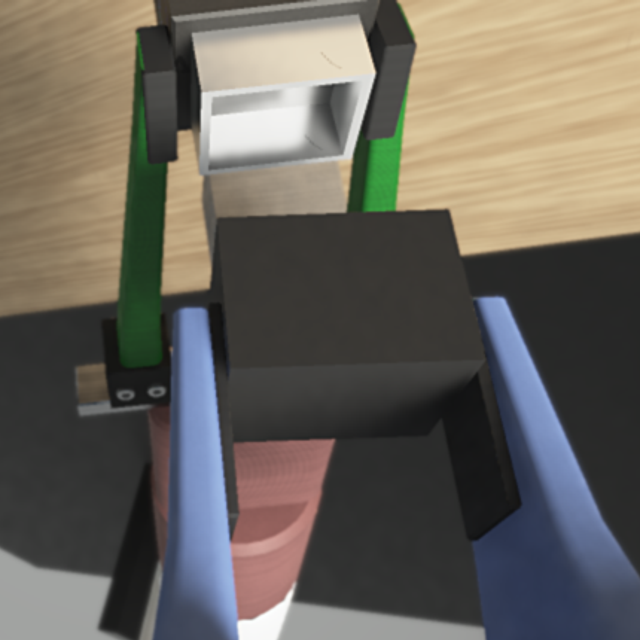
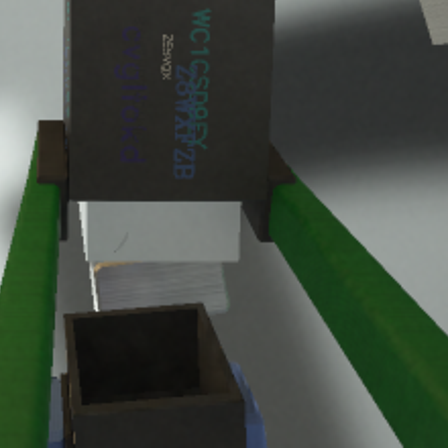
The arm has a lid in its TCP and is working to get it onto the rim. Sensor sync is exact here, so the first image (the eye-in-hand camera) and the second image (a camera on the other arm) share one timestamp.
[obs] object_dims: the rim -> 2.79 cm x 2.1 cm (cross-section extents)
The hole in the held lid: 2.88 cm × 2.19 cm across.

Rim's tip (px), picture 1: (281, 127)
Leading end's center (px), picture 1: (317, 263)
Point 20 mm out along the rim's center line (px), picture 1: (302, 224)
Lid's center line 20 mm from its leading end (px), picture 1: (334, 379)
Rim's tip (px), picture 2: (151, 228)
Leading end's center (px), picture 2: (144, 352)
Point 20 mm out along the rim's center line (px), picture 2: (149, 320)
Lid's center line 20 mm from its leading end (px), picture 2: (148, 435)
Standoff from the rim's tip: 29 mm
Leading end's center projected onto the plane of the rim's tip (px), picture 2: (147, 222)
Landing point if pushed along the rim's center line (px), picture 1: (285, 119)

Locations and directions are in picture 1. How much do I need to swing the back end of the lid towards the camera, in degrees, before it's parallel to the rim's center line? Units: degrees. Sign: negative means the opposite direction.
-3

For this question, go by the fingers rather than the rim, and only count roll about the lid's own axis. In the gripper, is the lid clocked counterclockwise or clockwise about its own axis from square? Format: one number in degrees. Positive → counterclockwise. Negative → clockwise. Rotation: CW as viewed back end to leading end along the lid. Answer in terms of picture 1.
0

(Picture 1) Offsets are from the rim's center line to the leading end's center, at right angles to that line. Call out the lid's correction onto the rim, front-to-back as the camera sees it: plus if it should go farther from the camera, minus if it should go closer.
+2 mm

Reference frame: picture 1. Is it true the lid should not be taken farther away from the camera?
No

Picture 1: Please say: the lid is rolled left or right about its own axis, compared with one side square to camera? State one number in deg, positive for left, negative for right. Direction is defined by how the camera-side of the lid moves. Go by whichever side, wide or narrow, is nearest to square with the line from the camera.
-14
